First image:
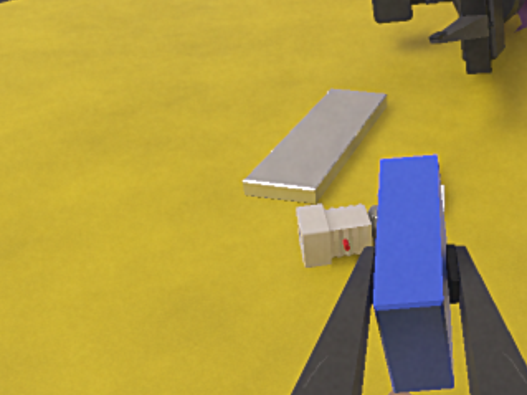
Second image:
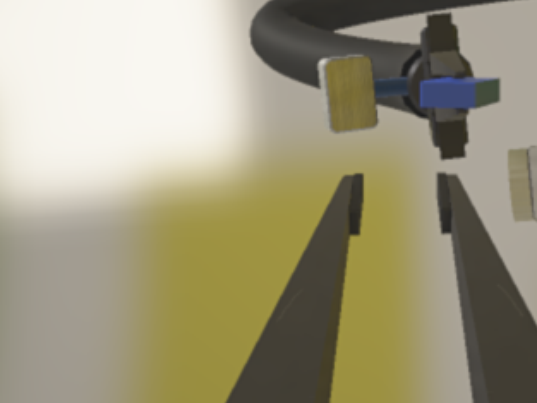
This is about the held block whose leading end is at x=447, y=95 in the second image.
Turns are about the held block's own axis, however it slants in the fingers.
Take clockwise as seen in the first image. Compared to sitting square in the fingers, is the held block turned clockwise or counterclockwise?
counterclockwise

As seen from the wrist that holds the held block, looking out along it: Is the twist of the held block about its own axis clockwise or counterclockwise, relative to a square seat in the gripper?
counterclockwise

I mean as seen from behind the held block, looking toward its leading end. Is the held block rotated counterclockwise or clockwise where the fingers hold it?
counterclockwise
